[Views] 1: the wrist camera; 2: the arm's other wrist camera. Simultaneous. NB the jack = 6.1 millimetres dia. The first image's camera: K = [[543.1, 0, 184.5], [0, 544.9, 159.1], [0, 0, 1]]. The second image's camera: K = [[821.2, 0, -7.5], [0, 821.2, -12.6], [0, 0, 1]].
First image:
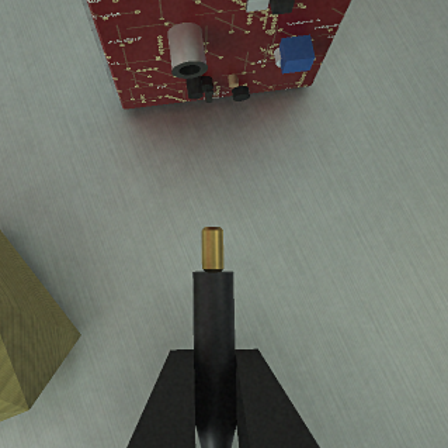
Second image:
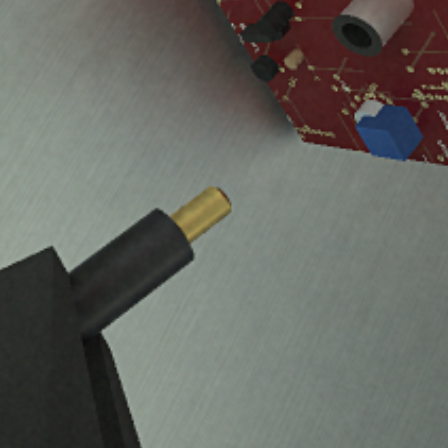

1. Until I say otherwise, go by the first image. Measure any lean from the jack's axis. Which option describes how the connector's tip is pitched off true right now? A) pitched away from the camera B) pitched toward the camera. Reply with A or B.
B
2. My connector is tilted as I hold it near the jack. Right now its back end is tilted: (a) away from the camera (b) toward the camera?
a
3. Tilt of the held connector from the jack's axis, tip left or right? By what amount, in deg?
right, 7°
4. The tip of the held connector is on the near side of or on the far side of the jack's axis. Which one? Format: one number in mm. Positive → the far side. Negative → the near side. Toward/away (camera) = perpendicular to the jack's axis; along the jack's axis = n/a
-1.4
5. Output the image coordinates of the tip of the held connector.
[212, 227]
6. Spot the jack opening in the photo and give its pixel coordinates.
[189, 70]
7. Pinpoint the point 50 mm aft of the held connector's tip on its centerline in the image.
[216, 440]
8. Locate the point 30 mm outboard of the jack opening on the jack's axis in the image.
[204, 173]
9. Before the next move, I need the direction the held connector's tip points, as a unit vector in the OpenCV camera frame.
[-0.01, -0.99, 0.15]
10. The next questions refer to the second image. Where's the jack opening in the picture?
[356, 35]
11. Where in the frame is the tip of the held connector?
[223, 197]
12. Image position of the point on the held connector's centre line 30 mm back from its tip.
[83, 302]
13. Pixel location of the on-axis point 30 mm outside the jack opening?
[266, 139]
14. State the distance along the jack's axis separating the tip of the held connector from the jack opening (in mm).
44.5 mm
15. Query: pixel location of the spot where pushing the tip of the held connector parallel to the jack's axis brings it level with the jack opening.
[362, 35]
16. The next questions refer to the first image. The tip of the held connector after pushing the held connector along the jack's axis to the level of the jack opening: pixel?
[189, 67]
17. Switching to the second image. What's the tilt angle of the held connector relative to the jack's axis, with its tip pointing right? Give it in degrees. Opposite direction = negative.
11
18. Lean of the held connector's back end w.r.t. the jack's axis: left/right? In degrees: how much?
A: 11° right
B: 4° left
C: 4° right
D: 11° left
D
